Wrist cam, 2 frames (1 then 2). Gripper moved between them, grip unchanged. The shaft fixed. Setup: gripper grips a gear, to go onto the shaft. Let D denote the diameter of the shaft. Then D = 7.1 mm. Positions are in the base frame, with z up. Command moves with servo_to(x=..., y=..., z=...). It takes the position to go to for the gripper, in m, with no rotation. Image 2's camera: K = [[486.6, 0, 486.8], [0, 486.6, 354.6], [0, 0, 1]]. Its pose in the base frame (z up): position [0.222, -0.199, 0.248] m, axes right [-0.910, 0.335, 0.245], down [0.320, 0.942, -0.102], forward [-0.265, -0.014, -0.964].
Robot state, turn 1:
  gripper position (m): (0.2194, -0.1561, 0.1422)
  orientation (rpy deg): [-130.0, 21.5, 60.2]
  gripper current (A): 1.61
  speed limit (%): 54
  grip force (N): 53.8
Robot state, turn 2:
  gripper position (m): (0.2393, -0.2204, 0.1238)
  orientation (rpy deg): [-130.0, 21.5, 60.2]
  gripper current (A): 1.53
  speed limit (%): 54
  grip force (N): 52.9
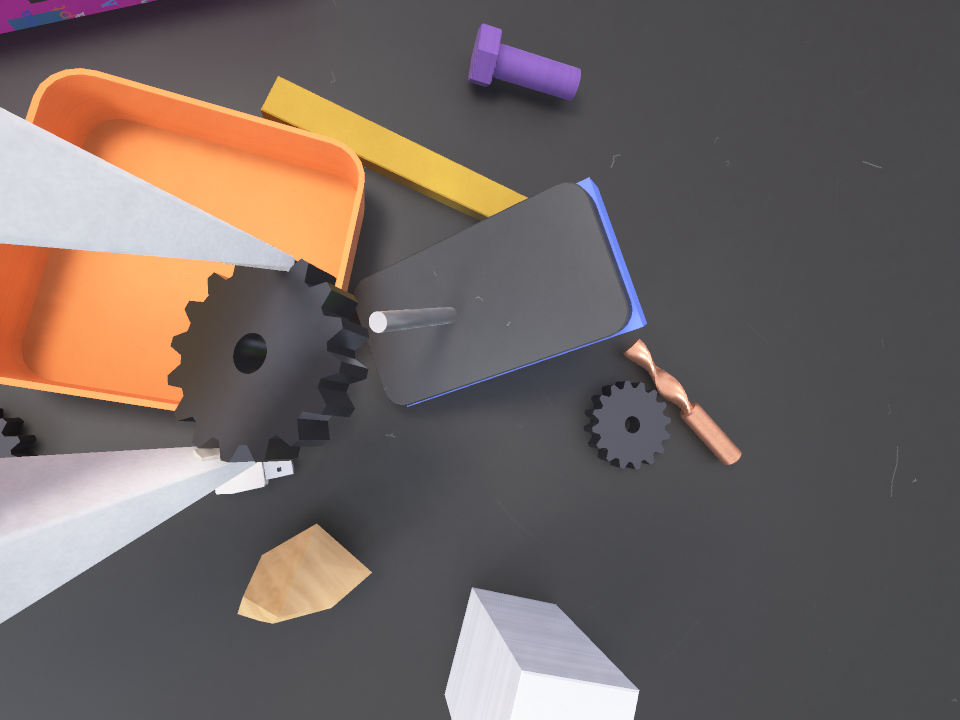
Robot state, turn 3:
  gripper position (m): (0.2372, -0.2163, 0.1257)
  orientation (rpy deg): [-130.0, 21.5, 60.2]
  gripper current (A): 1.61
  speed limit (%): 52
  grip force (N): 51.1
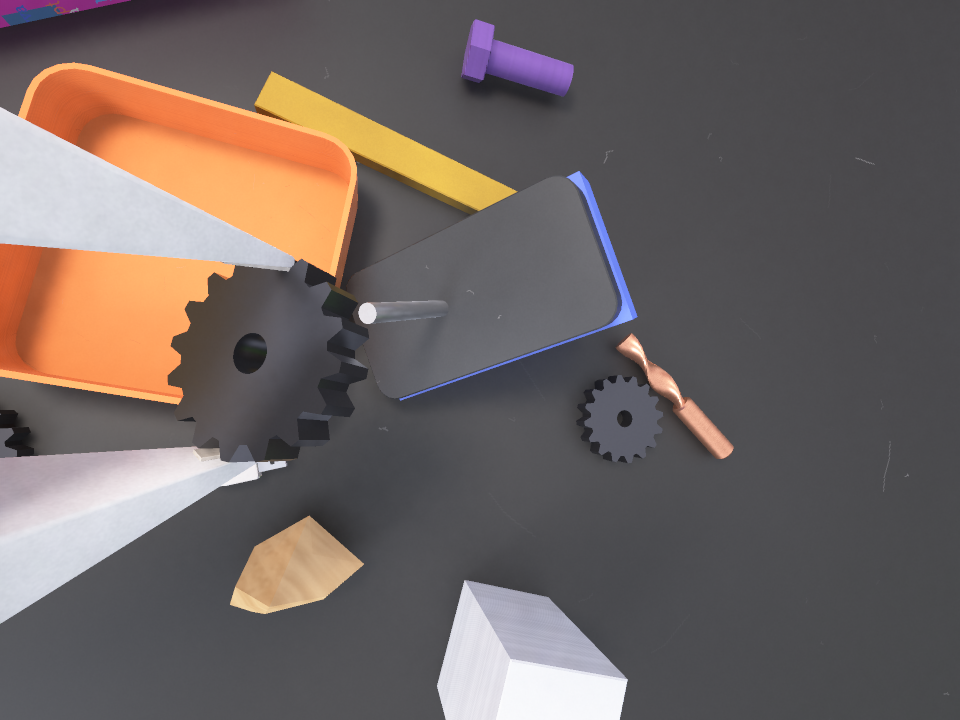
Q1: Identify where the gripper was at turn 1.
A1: (0.2194, -0.1561, 0.1422)

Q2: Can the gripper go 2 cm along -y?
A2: servo_to(x=0.2372, y=-0.2363, z=0.1257)

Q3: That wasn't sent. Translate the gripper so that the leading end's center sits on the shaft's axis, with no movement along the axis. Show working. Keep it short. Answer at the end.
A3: Now at (0.2372, -0.2163, 0.1257)
Move by (0.0043, -0.0120, -0.0034)
x: 0.2372 + 0.0043 = 0.2415
y: -0.2163 - 0.0120 = -0.2283
z: 0.1257 - 0.0034 = 0.1223
So: servo_to(x=0.2415, y=-0.2283, z=0.1223)
